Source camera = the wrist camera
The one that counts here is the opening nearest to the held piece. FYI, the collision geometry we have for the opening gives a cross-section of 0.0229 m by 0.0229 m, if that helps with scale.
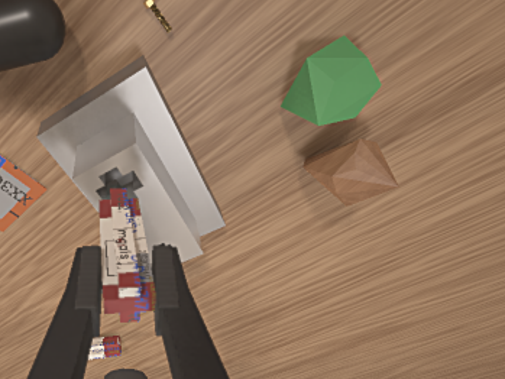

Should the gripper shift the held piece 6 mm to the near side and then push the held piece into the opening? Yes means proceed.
No. Tilt the held piece's tail end 3° left and 3° to the far side, pivoting on its tip. Roll it 30° counterclockwise, as seen from its tail end. Then make that move, and guide it straight in.

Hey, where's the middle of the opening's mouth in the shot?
(119, 188)

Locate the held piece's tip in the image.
(118, 205)

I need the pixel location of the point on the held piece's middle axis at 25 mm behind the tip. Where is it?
(122, 235)

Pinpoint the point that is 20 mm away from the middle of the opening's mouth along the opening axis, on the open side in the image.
(119, 212)

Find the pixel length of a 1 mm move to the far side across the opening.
1.6

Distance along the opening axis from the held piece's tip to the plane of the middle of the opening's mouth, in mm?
7 mm

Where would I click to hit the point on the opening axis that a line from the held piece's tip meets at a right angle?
(119, 196)

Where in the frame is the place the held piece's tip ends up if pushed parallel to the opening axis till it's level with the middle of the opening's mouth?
(118, 197)
